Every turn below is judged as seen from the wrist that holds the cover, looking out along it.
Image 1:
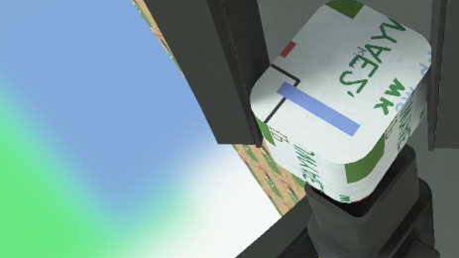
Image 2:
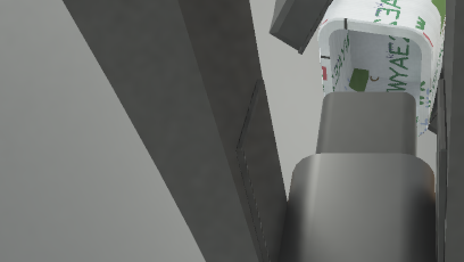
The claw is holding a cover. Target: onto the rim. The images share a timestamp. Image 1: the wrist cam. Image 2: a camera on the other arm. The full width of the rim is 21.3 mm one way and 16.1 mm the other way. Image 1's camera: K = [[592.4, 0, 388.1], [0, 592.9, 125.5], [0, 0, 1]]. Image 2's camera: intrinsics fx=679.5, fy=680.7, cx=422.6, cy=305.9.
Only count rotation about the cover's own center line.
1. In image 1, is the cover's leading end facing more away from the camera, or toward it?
Away
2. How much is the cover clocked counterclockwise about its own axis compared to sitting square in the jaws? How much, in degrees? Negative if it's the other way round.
-31
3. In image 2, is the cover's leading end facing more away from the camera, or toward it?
Toward
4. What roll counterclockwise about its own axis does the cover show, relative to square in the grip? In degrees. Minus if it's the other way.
-31
